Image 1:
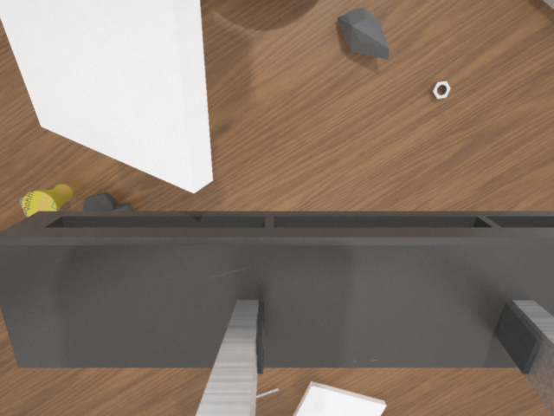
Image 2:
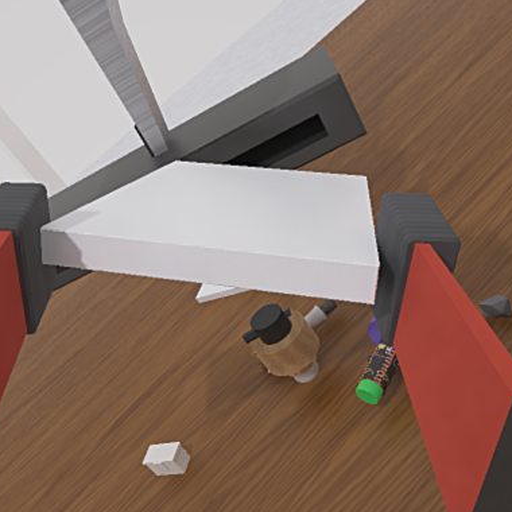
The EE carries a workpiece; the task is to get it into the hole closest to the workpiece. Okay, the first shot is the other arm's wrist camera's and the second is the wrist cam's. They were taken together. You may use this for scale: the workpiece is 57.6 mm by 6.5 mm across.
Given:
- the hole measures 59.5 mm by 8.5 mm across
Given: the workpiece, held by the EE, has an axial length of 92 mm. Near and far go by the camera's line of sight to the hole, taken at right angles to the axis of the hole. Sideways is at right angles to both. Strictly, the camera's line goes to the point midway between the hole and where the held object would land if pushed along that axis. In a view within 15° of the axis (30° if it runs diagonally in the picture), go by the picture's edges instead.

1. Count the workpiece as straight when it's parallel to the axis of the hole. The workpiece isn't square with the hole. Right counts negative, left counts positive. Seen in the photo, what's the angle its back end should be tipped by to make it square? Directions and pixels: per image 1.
-4°

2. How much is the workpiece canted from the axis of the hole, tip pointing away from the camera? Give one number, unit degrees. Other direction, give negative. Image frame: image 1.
18

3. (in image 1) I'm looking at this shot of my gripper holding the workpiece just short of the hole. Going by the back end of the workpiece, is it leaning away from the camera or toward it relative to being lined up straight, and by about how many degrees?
Toward the camera, 18°

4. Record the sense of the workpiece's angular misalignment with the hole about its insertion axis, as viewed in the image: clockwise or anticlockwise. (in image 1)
clockwise

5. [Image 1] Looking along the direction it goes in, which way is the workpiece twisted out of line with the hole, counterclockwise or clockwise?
It's twisted 31° clockwise out of line.
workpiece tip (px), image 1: (119, 151)
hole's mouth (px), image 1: (159, 221)
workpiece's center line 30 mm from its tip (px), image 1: (88, 26)
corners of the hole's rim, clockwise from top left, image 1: (44, 227), (61, 216), (265, 216), (264, 227)
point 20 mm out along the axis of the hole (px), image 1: (150, 150)
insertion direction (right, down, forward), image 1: [0.00, 0.94, 0.33]
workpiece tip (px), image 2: (267, 179)
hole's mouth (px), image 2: (241, 167)
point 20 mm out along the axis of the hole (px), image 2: (243, 192)
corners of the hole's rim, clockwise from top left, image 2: (159, 196), (317, 113), (328, 135), (172, 215)
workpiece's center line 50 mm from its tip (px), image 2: (239, 212)
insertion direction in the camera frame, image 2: [0.04, -0.51, 0.86]
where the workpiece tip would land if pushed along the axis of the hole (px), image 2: (263, 154)
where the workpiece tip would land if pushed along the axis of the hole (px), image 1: (129, 222)
